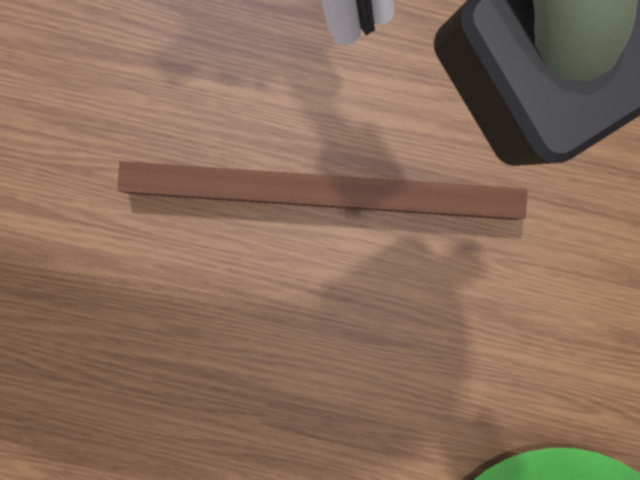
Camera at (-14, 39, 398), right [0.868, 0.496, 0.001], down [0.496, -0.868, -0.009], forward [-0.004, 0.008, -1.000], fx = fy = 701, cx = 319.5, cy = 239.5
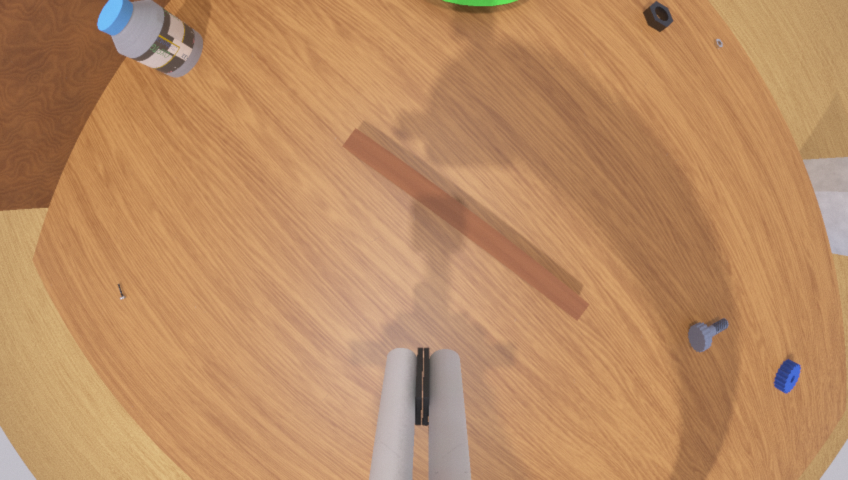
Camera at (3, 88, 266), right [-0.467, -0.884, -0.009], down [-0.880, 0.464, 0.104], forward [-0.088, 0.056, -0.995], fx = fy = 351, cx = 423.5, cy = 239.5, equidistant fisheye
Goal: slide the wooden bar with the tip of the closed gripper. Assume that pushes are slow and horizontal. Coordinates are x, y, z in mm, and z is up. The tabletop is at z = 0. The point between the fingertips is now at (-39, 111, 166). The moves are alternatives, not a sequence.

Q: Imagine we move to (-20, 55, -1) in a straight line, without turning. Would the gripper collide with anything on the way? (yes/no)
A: yes

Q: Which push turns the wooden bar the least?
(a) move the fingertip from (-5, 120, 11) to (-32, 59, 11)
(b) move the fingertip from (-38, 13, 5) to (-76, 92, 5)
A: (a)

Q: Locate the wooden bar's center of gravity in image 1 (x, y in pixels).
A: (322, 191)

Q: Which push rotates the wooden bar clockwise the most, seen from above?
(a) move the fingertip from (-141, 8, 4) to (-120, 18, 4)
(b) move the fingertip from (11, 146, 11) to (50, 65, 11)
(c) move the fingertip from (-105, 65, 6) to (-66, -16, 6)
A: (b)

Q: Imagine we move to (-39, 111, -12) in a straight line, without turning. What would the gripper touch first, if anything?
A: The table
